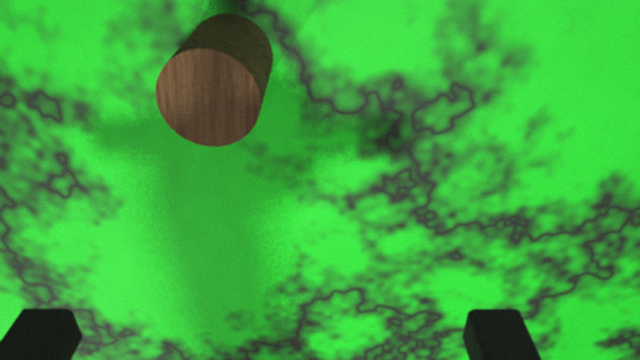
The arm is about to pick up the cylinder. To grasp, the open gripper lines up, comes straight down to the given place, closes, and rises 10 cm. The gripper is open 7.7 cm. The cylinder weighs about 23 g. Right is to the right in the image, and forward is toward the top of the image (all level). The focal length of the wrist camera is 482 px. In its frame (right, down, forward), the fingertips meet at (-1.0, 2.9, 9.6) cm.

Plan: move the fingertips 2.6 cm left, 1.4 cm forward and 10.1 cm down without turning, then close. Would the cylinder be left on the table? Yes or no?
No

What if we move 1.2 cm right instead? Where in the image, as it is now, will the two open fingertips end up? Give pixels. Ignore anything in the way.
(137, 325) and (524, 325)
